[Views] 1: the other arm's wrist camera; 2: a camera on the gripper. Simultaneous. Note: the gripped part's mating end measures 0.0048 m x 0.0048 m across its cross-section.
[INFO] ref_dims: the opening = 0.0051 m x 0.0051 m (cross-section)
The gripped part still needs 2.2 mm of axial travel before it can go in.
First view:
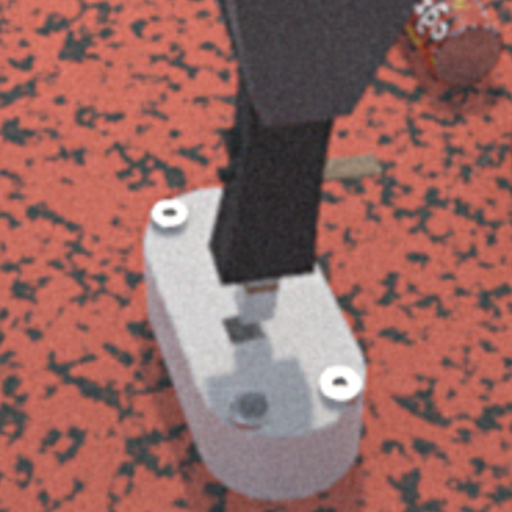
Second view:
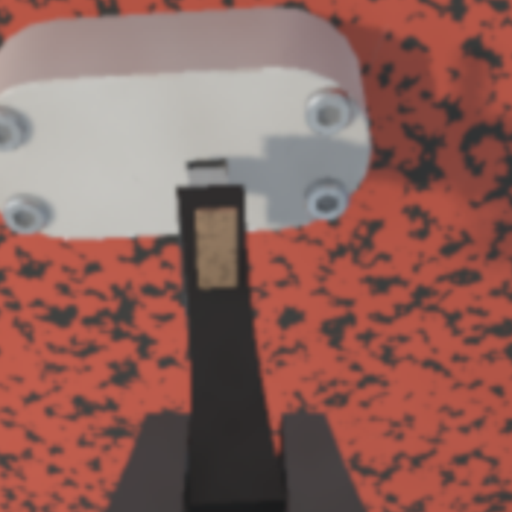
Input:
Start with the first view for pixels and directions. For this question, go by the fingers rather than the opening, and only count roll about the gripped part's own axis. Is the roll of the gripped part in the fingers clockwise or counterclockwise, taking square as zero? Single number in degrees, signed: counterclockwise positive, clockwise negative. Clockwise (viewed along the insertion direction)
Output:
0

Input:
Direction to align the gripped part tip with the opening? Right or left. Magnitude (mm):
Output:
Left, 1 mm

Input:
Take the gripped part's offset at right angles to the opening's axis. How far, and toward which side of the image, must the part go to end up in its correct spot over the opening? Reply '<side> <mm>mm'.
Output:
left 1mm

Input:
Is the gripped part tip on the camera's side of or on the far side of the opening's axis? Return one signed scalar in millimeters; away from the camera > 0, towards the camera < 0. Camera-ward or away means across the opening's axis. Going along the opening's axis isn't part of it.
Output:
0

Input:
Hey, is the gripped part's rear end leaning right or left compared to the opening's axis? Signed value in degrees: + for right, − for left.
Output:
5

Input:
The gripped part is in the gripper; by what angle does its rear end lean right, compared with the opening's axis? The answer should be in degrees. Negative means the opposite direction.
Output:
5

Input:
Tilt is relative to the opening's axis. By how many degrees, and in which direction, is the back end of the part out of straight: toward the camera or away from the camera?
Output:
2°, toward the camera
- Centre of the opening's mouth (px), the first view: [243, 327]
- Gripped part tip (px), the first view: [252, 315]
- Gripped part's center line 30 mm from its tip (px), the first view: [275, 167]
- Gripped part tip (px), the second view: [206, 178]
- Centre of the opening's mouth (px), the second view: [207, 176]
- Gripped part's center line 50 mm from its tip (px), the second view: [232, 490]
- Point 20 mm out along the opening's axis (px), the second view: [205, 284]
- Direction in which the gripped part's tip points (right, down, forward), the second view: [-0.07, -0.70, 0.71]
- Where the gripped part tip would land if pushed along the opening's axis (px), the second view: [207, 167]
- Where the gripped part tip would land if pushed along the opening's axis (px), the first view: [252, 325]

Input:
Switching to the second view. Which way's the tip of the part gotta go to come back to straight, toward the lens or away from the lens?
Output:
Toward

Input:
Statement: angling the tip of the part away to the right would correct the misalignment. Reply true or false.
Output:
true

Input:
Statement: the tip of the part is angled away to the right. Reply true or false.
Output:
false
